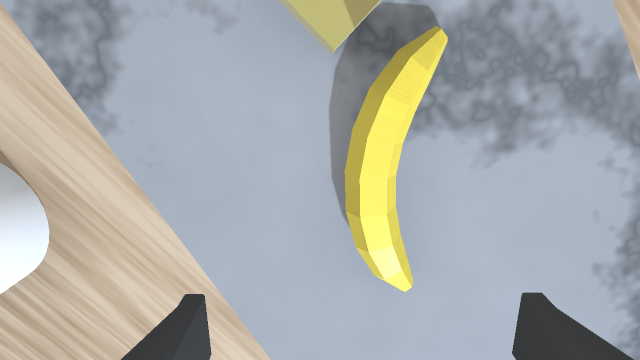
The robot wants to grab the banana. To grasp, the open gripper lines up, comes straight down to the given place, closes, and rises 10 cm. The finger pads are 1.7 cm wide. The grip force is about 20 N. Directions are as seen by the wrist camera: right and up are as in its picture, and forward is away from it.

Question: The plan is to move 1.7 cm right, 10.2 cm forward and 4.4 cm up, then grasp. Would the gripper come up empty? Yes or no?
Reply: No

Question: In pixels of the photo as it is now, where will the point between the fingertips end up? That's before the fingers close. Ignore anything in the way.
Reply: [372, 172]

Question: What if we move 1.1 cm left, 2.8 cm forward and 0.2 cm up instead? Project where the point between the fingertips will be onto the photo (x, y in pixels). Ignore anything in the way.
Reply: [320, 287]

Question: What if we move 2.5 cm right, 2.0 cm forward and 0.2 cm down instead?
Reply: [431, 306]

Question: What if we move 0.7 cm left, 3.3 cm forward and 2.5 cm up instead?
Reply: [331, 222]

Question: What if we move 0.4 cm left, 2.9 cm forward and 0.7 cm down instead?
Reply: [340, 313]

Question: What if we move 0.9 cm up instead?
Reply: [361, 292]

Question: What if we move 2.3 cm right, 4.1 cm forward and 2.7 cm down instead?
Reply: [408, 355]

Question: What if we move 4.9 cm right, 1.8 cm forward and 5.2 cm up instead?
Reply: [505, 142]

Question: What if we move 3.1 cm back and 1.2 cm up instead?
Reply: [379, 324]
